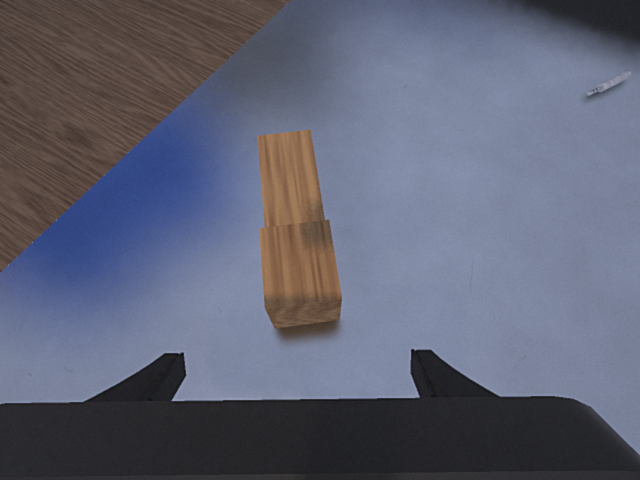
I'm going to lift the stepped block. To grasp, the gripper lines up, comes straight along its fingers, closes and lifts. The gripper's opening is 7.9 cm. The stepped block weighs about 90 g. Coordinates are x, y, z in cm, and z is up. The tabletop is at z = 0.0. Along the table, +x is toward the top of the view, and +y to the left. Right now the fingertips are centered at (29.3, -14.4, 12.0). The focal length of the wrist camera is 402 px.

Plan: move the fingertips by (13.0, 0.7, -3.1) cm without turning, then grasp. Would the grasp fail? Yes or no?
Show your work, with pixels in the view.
Open fingertips: (224, 134) and (364, 131)
Their height above the table: 8.9 cm
Way in: clear.
Between the pads: nothing. They close 6.3 cm to the side of it.
Answer: Yes
